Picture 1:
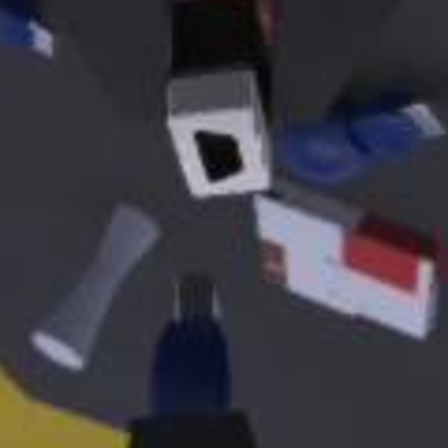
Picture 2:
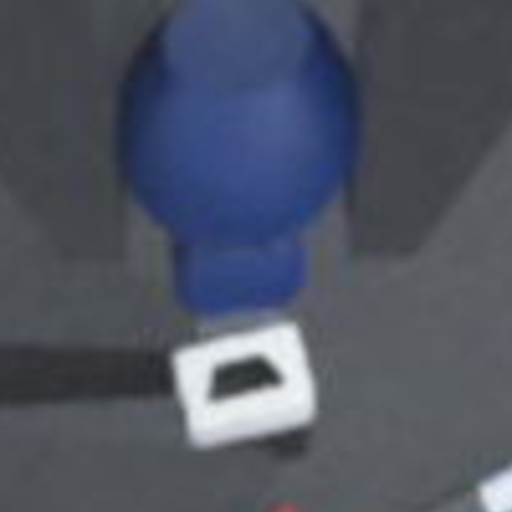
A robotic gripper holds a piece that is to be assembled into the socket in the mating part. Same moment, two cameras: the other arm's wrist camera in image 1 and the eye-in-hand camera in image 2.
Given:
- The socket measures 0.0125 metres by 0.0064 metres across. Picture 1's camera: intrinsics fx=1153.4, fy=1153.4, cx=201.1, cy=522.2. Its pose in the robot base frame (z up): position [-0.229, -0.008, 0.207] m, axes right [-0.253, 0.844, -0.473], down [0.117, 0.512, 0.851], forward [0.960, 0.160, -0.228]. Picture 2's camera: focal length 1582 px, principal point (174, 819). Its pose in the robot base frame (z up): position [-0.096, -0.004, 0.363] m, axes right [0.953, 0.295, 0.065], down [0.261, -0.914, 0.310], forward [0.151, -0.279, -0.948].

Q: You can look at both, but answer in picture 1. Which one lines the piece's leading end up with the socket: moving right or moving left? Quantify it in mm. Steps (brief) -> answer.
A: Leading end at (199, 290), socket at (220, 155)
Gap along the axis ≈ 24.5 mm
Pushed straight in, it lands at (205, 151)
Its miss has a component of 15.5 px left
Scale that way ≈ 6.59 px/mm
Offset = 15.5 / 6.59 = 2.4 mm
=> right, 2.4 mm
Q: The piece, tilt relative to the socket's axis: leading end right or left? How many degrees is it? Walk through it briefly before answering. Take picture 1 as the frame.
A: Leading end at (199, 290)
10 mm back along its center line: (195, 351)
If it were straight, that would be at (196, 351)
The difference has a component of 0.6 px left
At about 7.11 px/mm, that's 0.6 / 7.11 = 0.1 mm
Its rear end leans asin(0.1 / 10) = 1° that way, so its leading end points right
=> right, 1°
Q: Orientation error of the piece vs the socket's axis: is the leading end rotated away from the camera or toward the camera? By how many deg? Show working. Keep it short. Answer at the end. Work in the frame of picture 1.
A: Leading end at (199, 290)
10 mm back along its center line: (195, 351)
If it were straight, that would be at (196, 351)
The difference has a component of 0.4 px away from the camera
At about 3.57 px/mm, that's 0.4 / 3.57 = 0.1 mm
Its rear end leans asin(0.1 / 10) = 1° that way, so its leading end points toward the camera
=> toward, 1°
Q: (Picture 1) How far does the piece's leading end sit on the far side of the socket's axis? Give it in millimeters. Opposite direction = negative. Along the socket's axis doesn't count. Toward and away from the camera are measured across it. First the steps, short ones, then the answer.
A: Picture 1: leading end at (199, 290), socket at (220, 155)
Picture 2: leading end at (236, 317), socket at (243, 376)
Let g be the gap along the axis, d the offset away from picture 1's camera, and s the offset to the right in picture 1
s ≈ -2.4 mm
In picture 1 it looks 18.5 mm out along the axis: 0.78 g + 0.63 d + 0.01 s = 18.5
In picture 2 it looks -0.8 mm across the axis (right is positive): 1.0 d = -0.8
Solving: g = 24.4 mm, d = -0.8 mm
=> -0.8
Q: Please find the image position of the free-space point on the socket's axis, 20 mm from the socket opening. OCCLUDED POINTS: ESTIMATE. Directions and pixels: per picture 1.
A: (216, 267)
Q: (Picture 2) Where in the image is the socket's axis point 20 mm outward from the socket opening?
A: (242, 316)
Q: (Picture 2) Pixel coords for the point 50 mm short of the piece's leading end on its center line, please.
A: (236, 102)
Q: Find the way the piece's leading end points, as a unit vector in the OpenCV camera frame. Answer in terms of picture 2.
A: [0.04, 0.13, 0.99]
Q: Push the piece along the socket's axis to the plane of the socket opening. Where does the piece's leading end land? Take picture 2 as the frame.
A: (237, 391)
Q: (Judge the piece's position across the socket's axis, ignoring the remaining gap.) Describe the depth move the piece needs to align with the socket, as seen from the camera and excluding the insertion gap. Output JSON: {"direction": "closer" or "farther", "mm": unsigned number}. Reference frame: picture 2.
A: {"direction": "farther", "mm": 2.4}
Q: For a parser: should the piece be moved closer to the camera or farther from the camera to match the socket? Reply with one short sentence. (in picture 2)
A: It should be moved farther from the camera.
